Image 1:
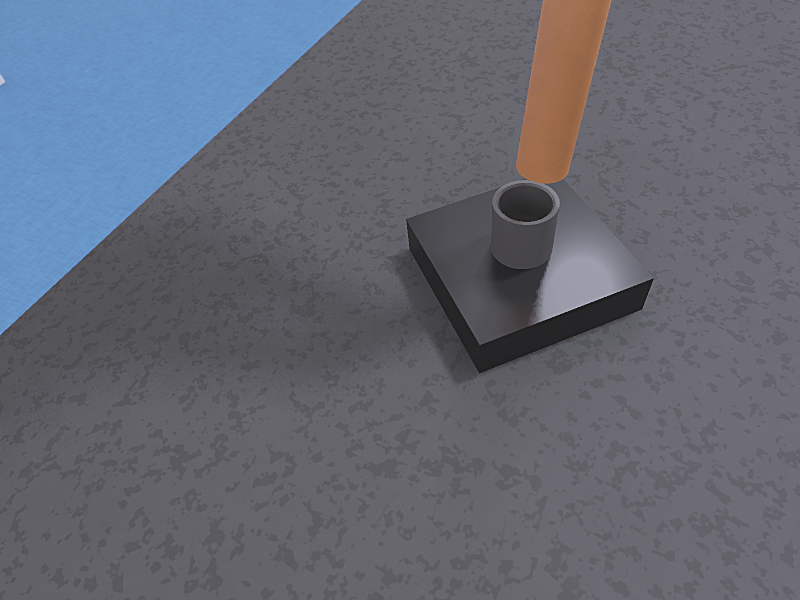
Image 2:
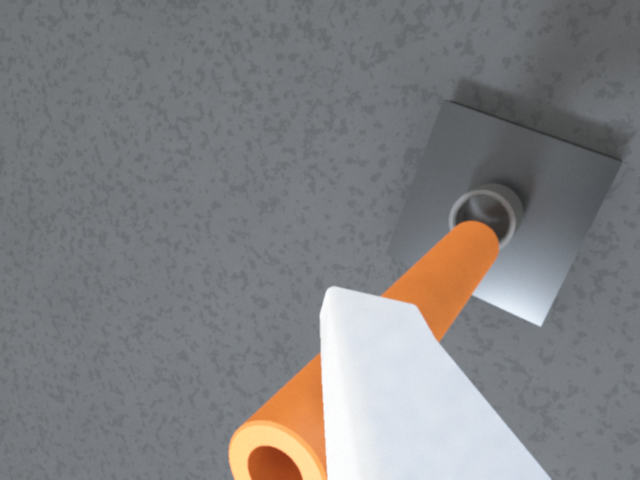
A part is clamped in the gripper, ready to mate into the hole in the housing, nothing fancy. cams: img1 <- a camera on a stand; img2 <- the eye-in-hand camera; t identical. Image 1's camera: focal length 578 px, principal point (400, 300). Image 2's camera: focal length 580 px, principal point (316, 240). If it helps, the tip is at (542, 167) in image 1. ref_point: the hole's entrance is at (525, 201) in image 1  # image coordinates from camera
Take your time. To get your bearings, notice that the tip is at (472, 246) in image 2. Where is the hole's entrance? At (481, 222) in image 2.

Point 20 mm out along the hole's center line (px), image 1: (530, 156)
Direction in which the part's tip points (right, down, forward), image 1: [0.02, 0.65, 0.76]
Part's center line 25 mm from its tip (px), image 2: (454, 267)
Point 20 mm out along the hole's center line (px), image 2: (470, 231)
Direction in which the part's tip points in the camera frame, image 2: [0.46, -0.26, 0.85]
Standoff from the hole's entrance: 12.0 mm
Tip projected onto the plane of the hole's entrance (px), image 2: (479, 239)
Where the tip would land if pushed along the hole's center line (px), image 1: (539, 193)
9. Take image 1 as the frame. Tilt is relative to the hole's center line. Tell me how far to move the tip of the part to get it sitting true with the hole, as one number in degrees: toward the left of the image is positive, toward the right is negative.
-4°
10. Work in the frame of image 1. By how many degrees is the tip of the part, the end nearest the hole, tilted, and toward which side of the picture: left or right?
4° to the left
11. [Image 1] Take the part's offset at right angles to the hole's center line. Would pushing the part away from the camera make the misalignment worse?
Yes
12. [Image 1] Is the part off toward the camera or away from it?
away
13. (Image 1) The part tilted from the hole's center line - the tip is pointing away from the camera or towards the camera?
Towards
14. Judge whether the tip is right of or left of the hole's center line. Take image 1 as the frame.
Right
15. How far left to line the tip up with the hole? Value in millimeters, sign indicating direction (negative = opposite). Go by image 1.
+4.3
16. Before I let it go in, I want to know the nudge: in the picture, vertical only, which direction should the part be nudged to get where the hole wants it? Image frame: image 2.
Up
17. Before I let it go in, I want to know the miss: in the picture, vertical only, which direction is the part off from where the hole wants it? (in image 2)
Down
